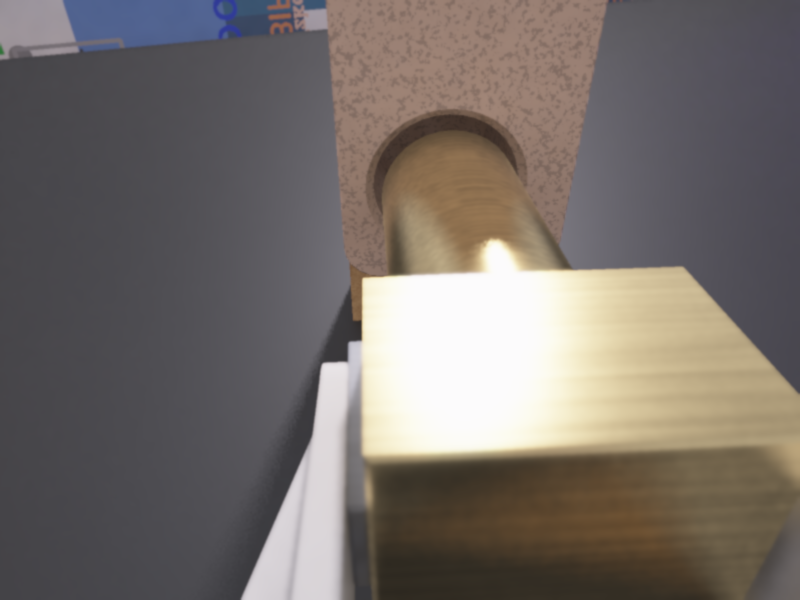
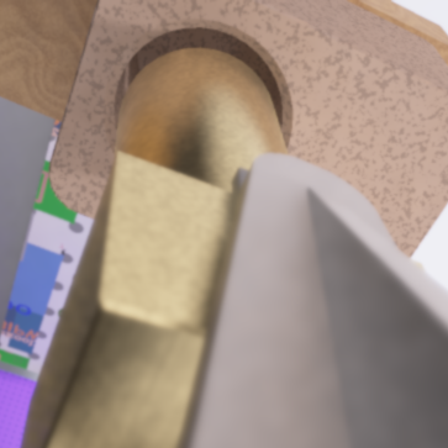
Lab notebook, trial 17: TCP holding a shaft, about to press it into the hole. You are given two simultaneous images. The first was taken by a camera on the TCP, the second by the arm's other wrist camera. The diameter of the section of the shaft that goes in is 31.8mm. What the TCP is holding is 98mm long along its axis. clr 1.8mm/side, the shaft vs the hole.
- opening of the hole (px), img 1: [446, 188]
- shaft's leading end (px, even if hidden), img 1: [448, 193]
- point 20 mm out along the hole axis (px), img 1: [457, 232]
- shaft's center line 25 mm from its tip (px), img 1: [463, 242]
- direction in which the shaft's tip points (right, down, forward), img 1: [-0.05, -0.54, 0.84]
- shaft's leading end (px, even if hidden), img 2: [197, 125]
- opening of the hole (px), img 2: [197, 120]
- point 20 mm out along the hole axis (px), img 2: [192, 159]
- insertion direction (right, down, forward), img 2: [0.03, -0.62, 0.79]
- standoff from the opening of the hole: 2.6 mm
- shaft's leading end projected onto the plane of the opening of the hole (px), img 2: [198, 120]
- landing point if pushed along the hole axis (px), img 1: [446, 188]

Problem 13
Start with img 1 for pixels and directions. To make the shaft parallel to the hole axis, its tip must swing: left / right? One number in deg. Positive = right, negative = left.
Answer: +1

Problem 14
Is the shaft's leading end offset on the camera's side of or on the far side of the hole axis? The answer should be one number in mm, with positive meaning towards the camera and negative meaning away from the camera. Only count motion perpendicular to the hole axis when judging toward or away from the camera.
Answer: 0.0

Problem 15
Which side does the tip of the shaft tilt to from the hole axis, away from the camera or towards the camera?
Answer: away

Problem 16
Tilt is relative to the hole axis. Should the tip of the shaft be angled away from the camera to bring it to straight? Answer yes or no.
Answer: no

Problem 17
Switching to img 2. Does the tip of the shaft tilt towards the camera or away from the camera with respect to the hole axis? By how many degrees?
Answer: 1 deg towards
